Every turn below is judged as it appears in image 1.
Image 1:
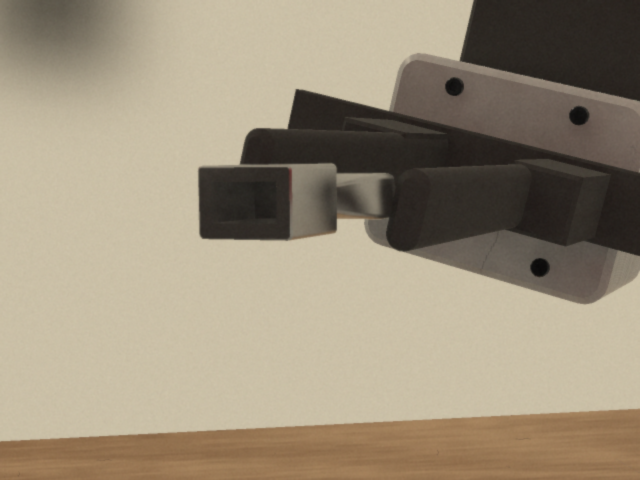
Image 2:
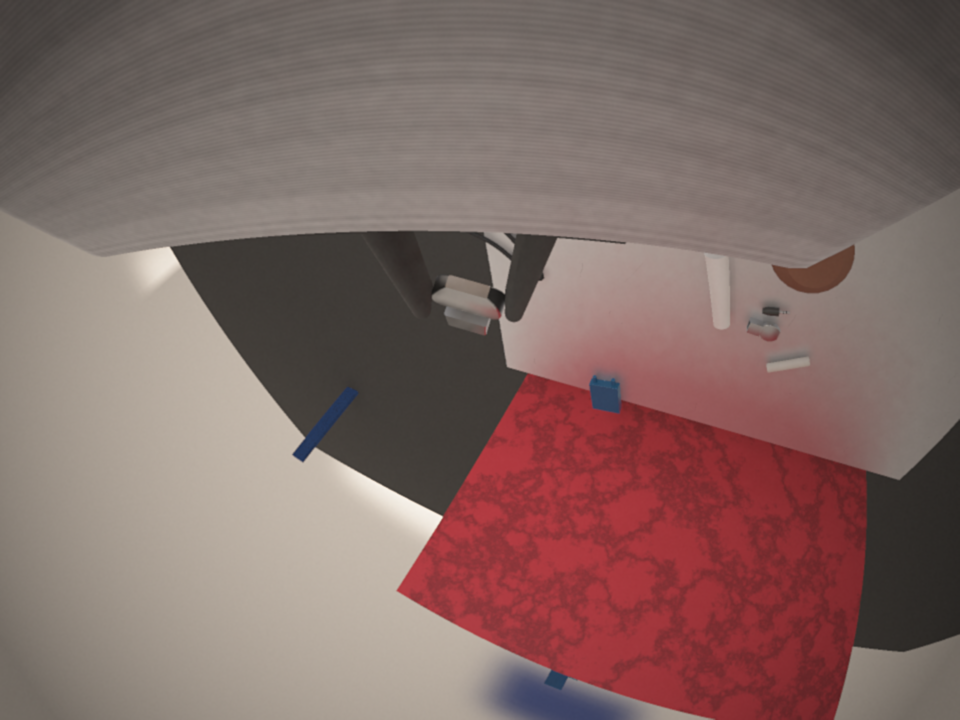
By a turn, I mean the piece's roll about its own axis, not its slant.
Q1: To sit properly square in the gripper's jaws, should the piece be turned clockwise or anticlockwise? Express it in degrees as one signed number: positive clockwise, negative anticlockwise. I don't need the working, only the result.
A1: 14
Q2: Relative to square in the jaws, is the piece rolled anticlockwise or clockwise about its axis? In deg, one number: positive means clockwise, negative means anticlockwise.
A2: -14
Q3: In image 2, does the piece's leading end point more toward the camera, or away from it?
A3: Away
